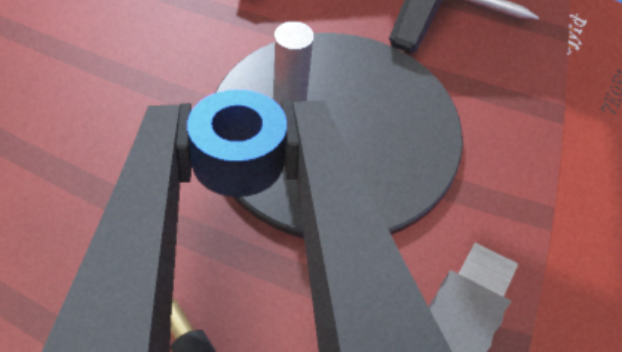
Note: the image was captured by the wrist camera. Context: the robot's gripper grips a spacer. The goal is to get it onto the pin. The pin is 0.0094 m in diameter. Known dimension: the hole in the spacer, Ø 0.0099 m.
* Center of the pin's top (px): [294, 35]
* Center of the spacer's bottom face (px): [237, 161]
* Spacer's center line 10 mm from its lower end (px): [237, 127]
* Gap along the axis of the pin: 1.2 mm
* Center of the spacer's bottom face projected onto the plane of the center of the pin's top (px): [237, 164]
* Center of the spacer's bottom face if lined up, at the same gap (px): [294, 31]
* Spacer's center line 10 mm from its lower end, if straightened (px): [237, 132]
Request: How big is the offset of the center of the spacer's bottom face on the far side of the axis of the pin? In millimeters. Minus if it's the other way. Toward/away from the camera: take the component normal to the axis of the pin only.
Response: -38.6
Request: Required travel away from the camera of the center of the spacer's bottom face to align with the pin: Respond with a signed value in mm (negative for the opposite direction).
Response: 38.6
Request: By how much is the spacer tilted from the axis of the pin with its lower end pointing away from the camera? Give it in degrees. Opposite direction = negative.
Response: -6.4
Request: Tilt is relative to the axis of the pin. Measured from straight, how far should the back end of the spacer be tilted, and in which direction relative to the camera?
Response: 6.4°, toward the camera
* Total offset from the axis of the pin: 40.3 mm
